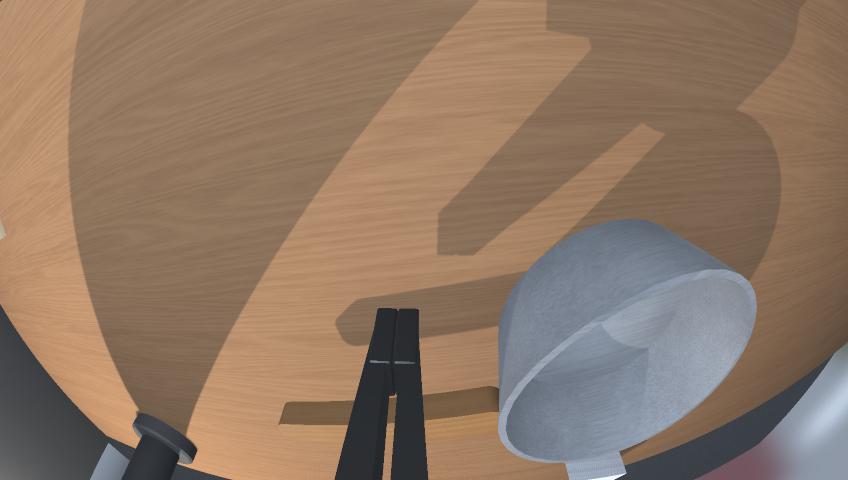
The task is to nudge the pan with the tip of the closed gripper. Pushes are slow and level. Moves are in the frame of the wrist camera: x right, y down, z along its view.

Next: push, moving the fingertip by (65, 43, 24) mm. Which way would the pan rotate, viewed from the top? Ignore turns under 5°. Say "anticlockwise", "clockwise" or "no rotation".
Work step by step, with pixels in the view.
The push goes from (398, 326) to (530, 391).
In the view, it goes mostly right.
The center of mass is at (603, 344). Projected to the push's height, it's at (610, 357).
The push's line passes below the center of mass.
Pushing right, below the center of mass, turns it counterclockwise.
Answer: anticlockwise
